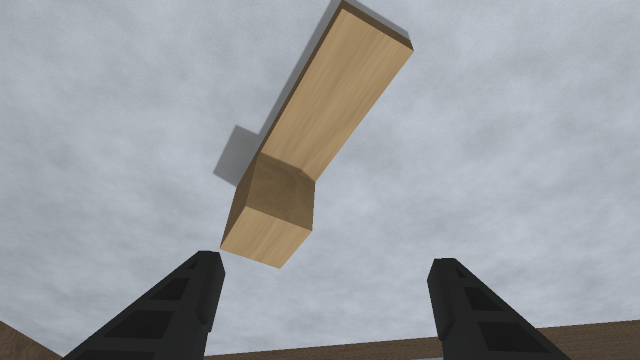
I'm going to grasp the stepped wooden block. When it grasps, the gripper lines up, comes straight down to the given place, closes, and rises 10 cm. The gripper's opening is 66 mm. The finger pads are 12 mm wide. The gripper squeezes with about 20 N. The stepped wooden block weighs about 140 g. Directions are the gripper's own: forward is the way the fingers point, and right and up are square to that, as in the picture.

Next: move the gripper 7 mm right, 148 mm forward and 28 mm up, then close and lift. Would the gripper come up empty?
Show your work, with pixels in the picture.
Open fingertips: (286, 10) and (405, 12)
Their height above the table: 5 mm
Way in: clear.
The fingers overlap it by 10 mm from their tips.
They meet a corner or a slope.
That's too steep for friction to hold.
Answer: Yes

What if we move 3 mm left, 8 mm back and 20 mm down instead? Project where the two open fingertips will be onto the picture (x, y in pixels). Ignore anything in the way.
(219, 316) and (413, 322)

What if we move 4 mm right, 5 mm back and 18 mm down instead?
(241, 305) and (435, 311)

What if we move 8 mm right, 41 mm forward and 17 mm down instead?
(268, 206) and (422, 211)

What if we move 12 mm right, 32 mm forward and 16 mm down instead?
(276, 220) and (438, 224)

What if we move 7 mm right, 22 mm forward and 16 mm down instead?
(259, 239) and (429, 244)

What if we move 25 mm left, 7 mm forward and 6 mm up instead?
(149, 230) and (352, 236)

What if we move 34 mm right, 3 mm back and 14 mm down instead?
(328, 297) and (526, 303)
